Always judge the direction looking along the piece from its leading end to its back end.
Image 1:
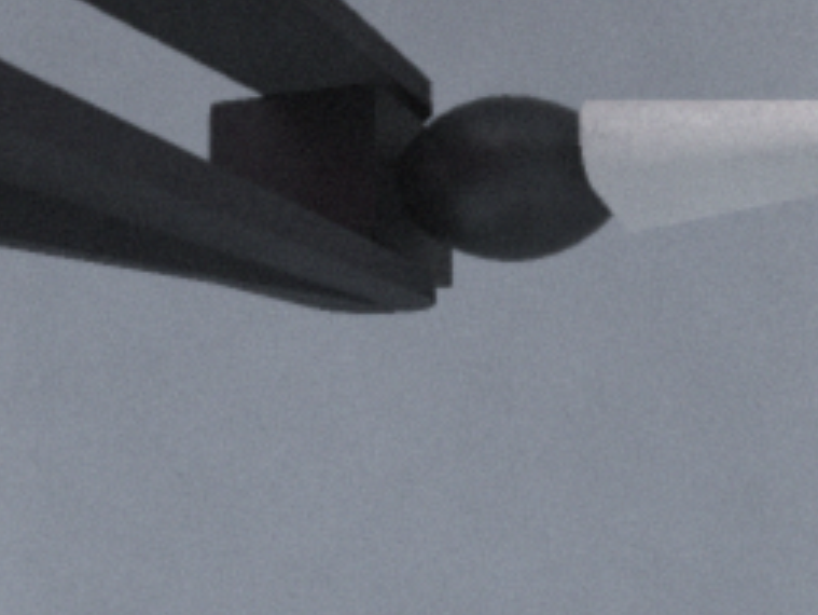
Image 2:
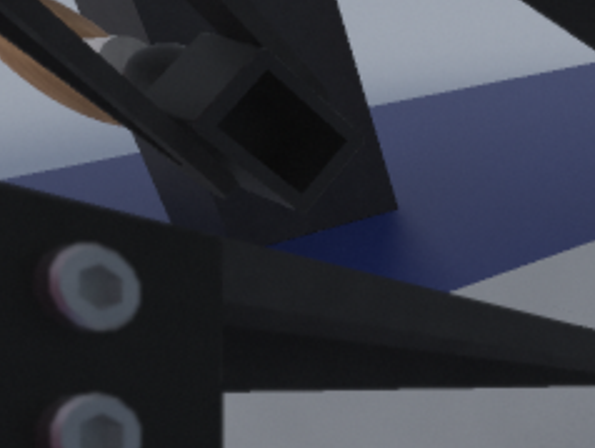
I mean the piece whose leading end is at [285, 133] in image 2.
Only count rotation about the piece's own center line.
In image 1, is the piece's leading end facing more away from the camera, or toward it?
Away
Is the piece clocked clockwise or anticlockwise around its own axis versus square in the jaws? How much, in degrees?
Anticlockwise, 4.6 degrees
